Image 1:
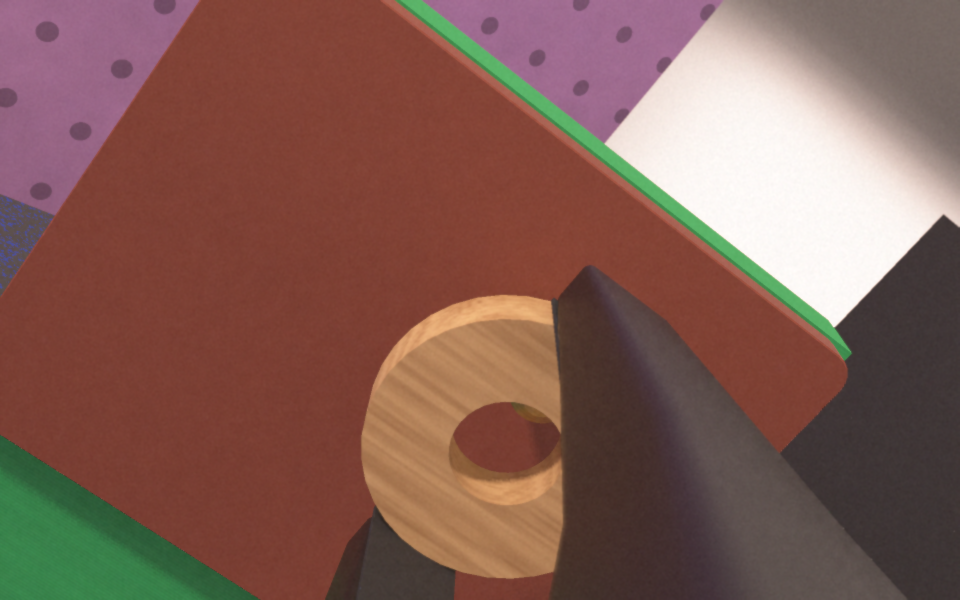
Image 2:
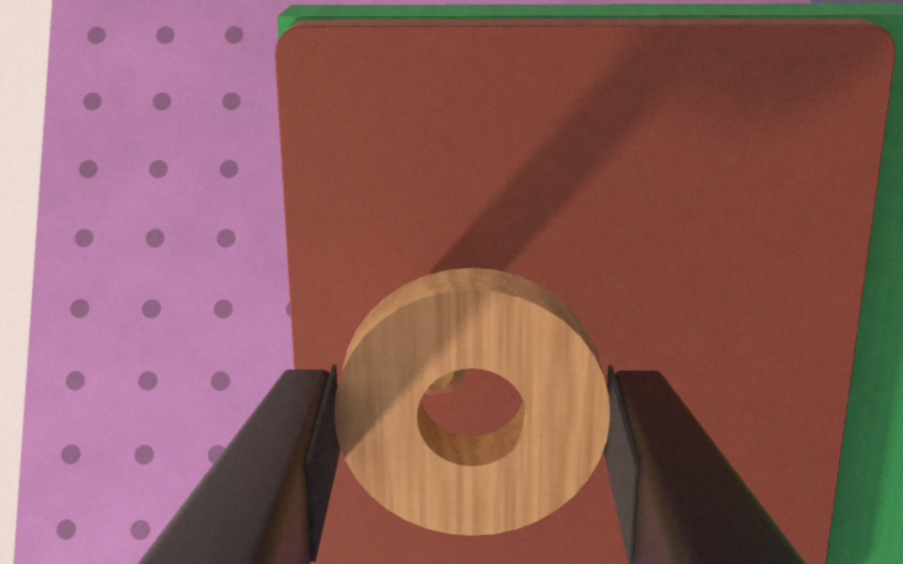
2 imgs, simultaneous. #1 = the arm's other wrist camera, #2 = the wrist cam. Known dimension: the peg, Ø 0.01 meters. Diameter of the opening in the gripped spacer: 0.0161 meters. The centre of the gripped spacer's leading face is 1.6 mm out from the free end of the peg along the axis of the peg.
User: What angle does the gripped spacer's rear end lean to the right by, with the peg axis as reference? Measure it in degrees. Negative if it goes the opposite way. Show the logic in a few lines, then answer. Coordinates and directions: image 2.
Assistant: Leading end at [471, 390]
10 mm back along its center line: [471, 420]
If it were straight, that would be at [471, 420]
The difference has a component of 0.0 px to the left
At about 6.87 px/mm, that's 0.0 / 6.87 = 0.0 mm
Its rear end leans asin(0.0 / 10) = 0° that way
So: 0
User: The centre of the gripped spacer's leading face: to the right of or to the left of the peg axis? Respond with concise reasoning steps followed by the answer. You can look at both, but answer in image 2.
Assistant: Leading end at [471, 390], peg at [433, 372]
Gap along the axis ≈ 1.6 mm
Pushed straight on, it lands at [471, 385]
Its miss has a component of 38.4 px to the right
Scale that way ≈ 6.45 px/mm
Offset = 38.4 / 6.45 = 6.0 mm
So: right
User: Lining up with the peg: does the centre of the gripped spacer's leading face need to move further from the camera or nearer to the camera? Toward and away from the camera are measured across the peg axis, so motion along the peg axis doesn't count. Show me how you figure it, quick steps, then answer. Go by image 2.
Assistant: Image 2: leading end at [471, 390], peg at [433, 372]
Image 1: leading end at [506, 424], peg at [543, 398]
Let g be the gap along the axis, d the offset away from image 2's camera, and s the offset to the right in image 2
s ≈ 6.0 mm
In image 2 it looks 2.3 mm out along the axis: 0.43 g + 0.9 d - 0.04 s = 2.3
In image 1 it looks 3.3 mm out along the axis: 0.43 g - 0.64 d + 0.64 s = 3.3
Solving: g = 1.7 mm, d = 2.0 mm
So: nearer
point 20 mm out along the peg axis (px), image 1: [548, 465]
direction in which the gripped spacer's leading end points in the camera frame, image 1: [0.02, -0.36, 0.93]
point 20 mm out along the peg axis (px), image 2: [429, 435]
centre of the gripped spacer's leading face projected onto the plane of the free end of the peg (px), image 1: [506, 419]
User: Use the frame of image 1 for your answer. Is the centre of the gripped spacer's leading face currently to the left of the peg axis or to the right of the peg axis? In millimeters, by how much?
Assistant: left, 5.5 mm
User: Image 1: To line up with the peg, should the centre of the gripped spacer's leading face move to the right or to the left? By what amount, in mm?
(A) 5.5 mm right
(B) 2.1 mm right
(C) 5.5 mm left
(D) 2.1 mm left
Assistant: A
